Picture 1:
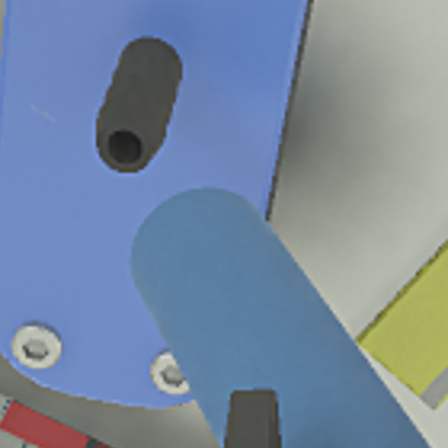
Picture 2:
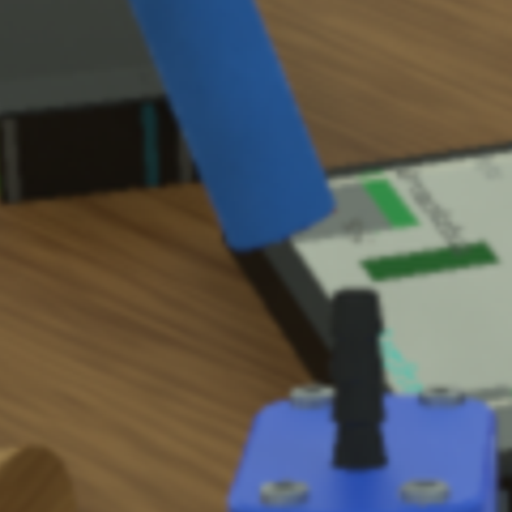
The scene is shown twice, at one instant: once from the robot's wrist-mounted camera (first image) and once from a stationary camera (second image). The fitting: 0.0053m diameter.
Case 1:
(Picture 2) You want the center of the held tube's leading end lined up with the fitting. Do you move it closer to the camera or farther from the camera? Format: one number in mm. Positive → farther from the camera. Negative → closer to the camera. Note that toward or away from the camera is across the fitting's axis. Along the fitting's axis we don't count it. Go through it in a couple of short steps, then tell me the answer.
Picture 2: leading end at (283, 227), fitting at (356, 291)
Picture 1: leading end at (201, 254), fitting at (124, 147)
Let g be the gap along the axis, d the offset away from picture 2's camera, and s the offset to the right in picture 2
s ≈ -6.6 mm
In picture 2 it looks 6.3 mm out along the axis: 0.98 g + 0.18 d = 6.3
In picture 1 it looks 5.4 mm out along the axis: 0.41 g + 0.89 d + 0.21 s = 5.4
Solving: g = 5.5 mm, d = 5.1 mm
So: -5.1
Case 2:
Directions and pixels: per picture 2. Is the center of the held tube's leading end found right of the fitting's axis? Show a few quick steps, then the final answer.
Leading end at (283, 227), fitting at (356, 291)
Gap along the axis ≈ 5.4 mm
Pushed straight on, it lands at (285, 283)
Its miss has a component of 70.7 px left
Scale that way ≈ 10.65 px/mm
Offset = 70.7 / 10.65 = 6.6 mm
So: no
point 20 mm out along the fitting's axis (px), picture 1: (83, 270)
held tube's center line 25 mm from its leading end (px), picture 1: (309, 428)
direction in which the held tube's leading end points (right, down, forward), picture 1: [-0.38, -0.56, 0.74]
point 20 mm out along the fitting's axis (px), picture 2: (351, 80)
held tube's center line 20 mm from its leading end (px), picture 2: (205, 32)
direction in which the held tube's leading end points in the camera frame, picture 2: [0.34, 0.90, 0.27]
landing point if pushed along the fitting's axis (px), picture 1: (207, 223)
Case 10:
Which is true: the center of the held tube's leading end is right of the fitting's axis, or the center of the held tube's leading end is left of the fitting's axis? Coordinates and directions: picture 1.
right
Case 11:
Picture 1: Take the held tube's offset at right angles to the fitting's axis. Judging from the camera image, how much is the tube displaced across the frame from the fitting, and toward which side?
7.3 mm toward the right
